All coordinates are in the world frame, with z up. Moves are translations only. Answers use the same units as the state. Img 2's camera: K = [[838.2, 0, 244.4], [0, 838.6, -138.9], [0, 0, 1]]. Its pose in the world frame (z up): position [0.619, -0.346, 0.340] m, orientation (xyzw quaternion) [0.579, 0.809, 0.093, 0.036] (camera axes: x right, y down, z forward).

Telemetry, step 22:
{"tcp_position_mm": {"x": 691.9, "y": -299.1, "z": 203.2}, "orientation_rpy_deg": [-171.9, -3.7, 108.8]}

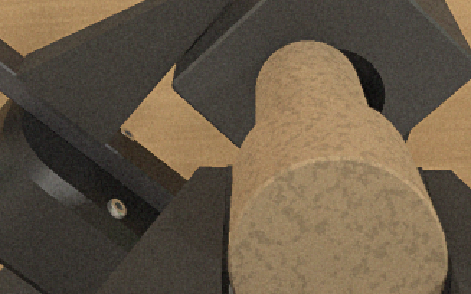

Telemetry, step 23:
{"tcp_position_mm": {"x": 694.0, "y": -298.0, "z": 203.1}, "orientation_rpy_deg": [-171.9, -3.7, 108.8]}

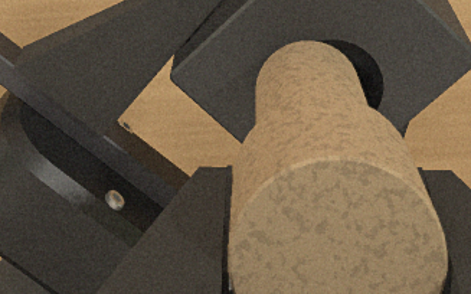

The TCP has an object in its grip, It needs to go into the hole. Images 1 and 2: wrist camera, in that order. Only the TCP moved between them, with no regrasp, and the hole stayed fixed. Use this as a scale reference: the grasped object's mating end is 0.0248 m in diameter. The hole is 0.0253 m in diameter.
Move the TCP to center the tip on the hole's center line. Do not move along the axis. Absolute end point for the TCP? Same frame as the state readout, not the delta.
{"x": 692.3, "y": -292.6, "z": 203.5}
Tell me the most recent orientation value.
[-171.9, -3.7, 108.8]
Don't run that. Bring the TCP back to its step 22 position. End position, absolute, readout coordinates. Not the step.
{"x": 691.9, "y": -299.1, "z": 203.2}
